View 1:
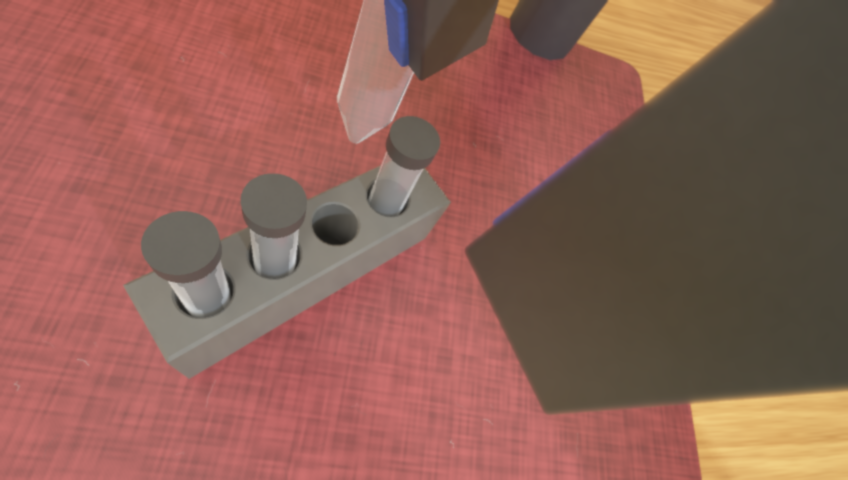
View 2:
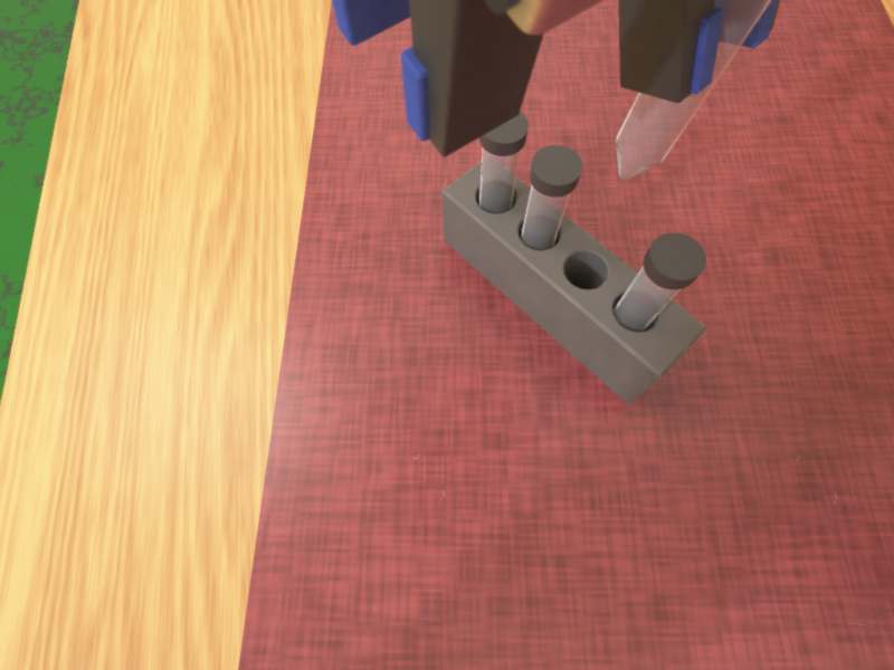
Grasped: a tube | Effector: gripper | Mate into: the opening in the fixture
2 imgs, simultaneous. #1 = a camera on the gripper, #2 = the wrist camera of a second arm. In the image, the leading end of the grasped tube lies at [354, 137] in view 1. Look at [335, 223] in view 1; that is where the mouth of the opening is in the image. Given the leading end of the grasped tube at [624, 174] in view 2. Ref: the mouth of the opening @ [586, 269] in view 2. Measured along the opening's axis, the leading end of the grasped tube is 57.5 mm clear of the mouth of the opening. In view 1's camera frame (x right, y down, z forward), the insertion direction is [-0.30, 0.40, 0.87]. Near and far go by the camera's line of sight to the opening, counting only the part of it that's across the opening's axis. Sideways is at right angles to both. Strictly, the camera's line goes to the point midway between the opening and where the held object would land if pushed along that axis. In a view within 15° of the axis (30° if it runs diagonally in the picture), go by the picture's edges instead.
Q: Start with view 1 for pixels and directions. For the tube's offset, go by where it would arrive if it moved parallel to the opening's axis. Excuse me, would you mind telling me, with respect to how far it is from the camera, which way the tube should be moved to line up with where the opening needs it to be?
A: Farther from the camera
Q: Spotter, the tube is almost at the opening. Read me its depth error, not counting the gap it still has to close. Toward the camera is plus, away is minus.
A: +1.4 mm
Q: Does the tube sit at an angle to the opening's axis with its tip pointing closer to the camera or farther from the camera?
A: Closer
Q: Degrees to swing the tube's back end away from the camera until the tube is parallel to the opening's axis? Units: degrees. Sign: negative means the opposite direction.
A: -3
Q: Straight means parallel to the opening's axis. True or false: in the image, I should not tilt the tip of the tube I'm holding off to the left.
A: True
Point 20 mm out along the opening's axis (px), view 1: [342, 199]
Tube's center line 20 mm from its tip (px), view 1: [373, 86]
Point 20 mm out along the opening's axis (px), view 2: [598, 243]
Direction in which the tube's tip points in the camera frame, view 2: [-0.03, 0.32, 0.95]
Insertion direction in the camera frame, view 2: [0.02, 0.38, 0.93]
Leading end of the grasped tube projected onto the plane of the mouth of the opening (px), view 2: [582, 267]
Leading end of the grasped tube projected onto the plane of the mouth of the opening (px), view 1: [332, 225]
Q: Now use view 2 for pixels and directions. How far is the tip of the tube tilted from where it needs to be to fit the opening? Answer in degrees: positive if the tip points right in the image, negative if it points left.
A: -4°
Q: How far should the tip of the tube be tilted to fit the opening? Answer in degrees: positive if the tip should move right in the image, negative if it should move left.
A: +4°
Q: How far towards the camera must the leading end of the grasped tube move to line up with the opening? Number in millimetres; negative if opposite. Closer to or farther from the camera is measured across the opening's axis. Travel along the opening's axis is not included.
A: 0.4
